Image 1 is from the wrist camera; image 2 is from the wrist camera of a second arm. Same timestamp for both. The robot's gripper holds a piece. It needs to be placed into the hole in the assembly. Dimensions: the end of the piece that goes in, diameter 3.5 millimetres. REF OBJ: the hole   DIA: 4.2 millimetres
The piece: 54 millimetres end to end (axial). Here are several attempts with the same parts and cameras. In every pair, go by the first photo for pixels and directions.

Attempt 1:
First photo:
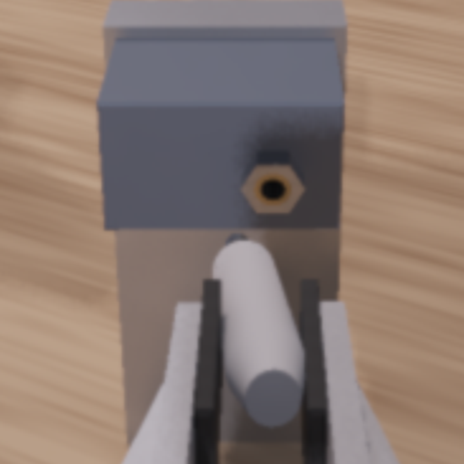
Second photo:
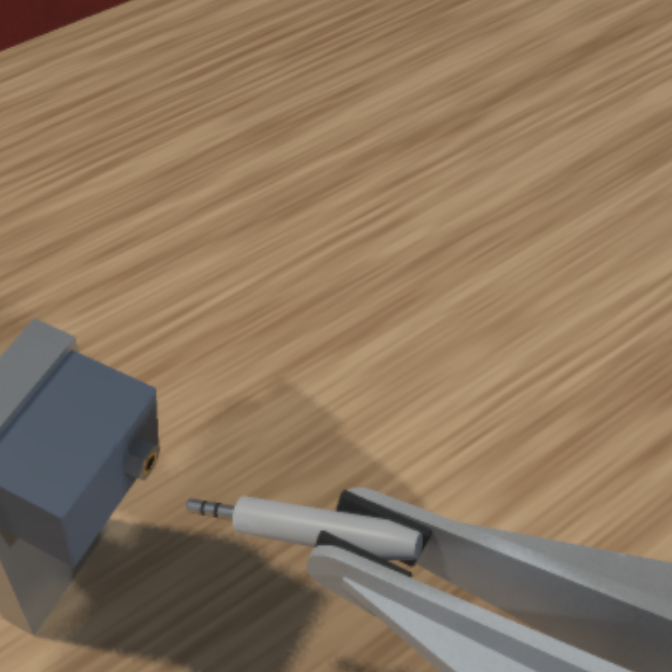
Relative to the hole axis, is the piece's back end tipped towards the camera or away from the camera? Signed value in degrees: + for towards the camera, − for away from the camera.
21
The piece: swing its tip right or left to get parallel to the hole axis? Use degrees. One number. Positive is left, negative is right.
-5
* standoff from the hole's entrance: 14 mm

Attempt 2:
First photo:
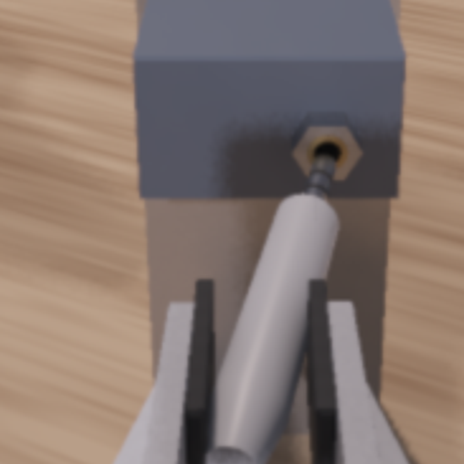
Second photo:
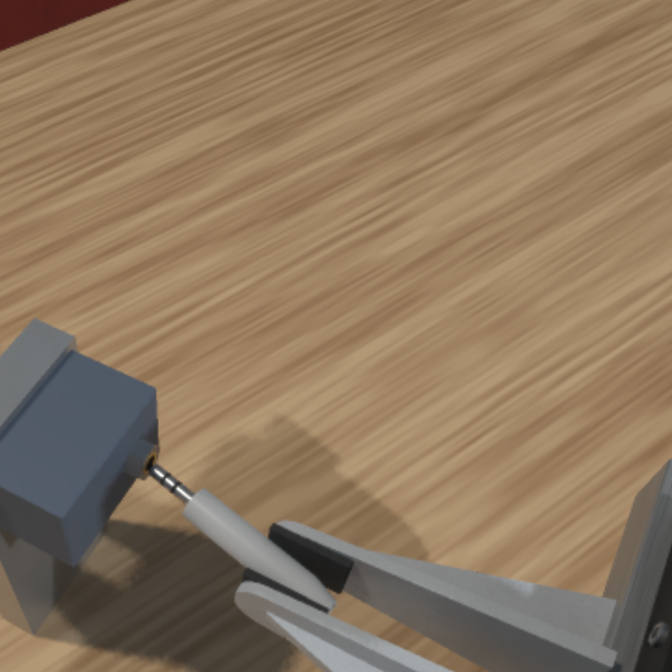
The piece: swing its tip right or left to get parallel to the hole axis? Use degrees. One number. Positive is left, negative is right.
13
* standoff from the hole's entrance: 1 mm

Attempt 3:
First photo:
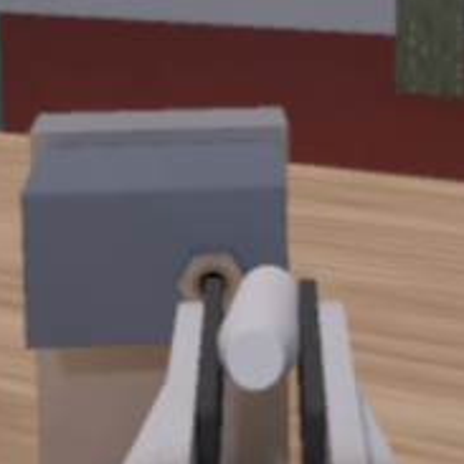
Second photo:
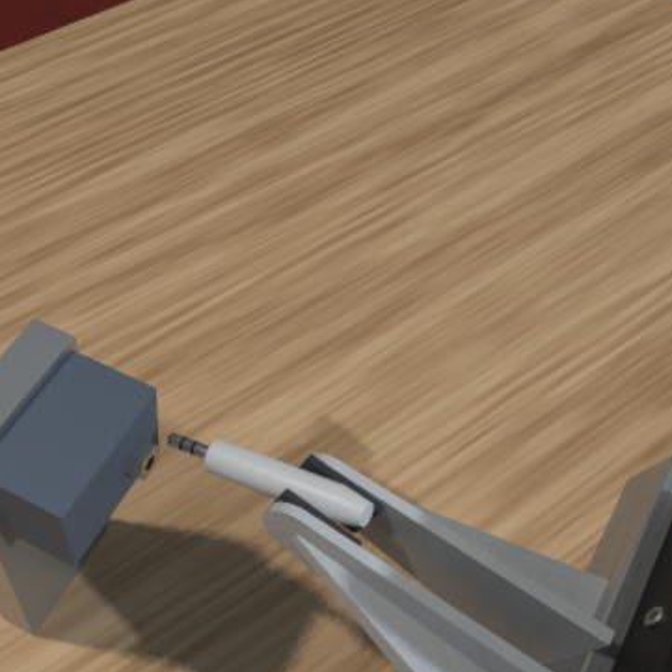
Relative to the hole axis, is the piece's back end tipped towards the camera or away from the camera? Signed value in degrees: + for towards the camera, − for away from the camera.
17
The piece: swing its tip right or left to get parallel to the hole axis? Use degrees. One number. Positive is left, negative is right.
4
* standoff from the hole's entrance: 1 mm
